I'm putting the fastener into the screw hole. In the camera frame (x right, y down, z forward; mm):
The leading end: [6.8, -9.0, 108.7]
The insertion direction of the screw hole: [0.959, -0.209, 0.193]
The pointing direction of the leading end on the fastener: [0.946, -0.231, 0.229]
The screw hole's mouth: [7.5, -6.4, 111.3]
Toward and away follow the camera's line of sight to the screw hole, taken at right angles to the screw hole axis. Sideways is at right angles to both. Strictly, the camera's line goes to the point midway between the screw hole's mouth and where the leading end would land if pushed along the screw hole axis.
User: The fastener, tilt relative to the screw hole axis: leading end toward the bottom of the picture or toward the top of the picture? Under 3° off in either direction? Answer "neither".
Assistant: neither

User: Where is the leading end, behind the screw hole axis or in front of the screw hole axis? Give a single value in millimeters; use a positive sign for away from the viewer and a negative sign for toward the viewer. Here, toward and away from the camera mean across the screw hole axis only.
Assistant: -2.4

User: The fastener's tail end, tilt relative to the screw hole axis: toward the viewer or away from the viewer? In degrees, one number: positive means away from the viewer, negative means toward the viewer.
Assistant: -2

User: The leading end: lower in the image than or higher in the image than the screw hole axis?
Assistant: higher
